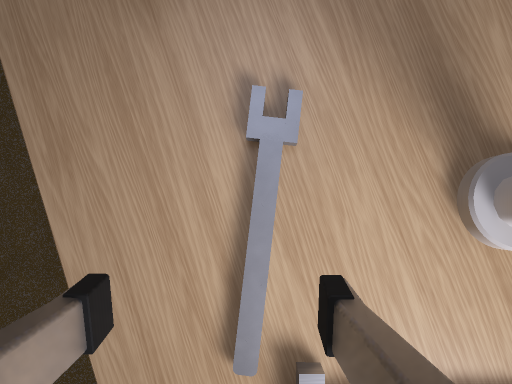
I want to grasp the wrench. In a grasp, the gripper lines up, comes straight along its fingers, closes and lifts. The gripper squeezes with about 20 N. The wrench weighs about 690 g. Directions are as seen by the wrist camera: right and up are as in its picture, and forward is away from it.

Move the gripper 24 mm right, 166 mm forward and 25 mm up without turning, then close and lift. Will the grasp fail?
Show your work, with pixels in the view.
Open fingertips: (215, 215) and (309, 215)
Their height above the table: 8 mm
Way in: clear.
The fingers overlap it by 8 mm from their tips.
Width at the pads: 24 mm
Once gripped, the pads press on it about 5° from head-on.
Weight: about 690 g
Center of mass: (262, 213)
The pads can hold that.
Answer: No.

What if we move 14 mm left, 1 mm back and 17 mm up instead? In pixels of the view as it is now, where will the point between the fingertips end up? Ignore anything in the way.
(181, 263)

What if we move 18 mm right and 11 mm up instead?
(256, 276)

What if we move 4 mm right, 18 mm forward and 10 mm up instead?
(227, 268)
